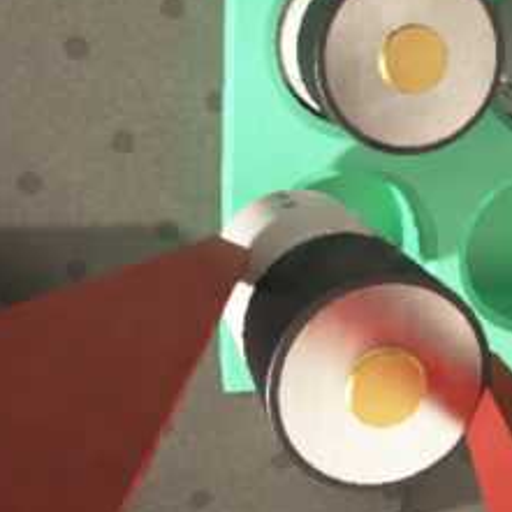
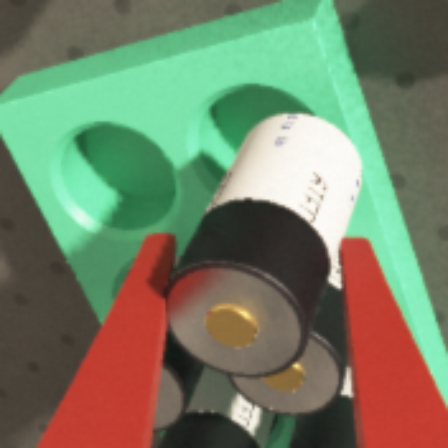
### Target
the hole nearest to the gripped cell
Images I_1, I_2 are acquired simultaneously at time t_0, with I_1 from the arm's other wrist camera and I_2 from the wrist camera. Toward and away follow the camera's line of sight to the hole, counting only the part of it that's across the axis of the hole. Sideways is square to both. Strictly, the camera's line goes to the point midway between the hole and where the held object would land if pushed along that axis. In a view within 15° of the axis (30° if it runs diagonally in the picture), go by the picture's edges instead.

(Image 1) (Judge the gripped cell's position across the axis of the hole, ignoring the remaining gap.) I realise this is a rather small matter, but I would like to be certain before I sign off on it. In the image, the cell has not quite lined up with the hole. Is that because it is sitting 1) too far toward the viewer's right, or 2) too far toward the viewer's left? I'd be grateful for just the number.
2
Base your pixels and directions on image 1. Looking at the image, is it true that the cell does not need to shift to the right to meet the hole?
No
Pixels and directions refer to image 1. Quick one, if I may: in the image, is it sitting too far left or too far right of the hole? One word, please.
left
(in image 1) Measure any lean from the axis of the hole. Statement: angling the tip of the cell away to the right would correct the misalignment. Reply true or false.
true
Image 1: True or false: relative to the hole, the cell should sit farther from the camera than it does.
True
